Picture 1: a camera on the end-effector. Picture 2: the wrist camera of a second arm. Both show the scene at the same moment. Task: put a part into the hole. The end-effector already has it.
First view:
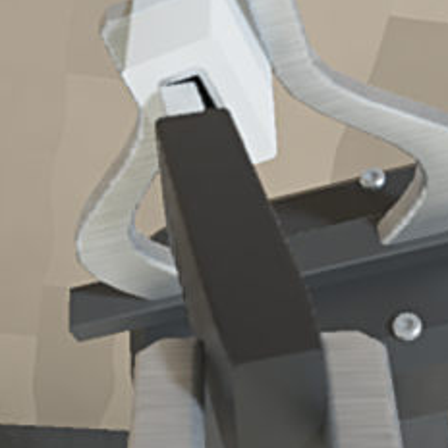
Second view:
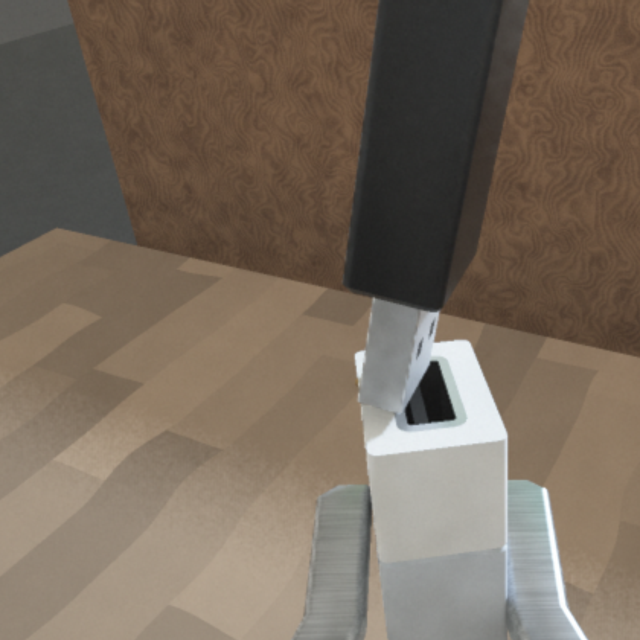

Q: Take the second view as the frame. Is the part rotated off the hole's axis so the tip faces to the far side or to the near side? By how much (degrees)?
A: 2° to the near side
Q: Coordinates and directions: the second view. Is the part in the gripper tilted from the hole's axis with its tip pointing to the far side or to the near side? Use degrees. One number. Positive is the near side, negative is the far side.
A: 2
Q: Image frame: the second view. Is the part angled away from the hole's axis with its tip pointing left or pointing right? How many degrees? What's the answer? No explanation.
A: 13° left
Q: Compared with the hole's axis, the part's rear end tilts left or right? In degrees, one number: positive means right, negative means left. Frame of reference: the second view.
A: 13
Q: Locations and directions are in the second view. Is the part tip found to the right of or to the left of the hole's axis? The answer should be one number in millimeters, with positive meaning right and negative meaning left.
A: -2.9
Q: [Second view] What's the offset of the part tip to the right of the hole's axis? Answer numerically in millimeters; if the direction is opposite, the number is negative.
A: -2.9
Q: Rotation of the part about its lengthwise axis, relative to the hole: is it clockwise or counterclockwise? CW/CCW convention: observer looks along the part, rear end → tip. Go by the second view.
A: Clockwise
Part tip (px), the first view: (180, 124)
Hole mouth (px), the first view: (202, 115)
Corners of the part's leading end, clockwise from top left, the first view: (158, 86), (194, 81), (201, 160), (167, 166)
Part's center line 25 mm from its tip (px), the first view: (219, 239)
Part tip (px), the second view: (395, 383)
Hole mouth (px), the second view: (424, 391)
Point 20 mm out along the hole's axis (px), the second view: (412, 199)
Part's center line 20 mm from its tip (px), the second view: (428, 189)
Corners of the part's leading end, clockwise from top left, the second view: (389, 354), (429, 364), (401, 415), (356, 403)
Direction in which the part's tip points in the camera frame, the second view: [-0.17, 0.87, 0.46]
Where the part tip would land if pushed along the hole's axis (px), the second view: (395, 392)
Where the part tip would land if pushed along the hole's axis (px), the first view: (180, 119)
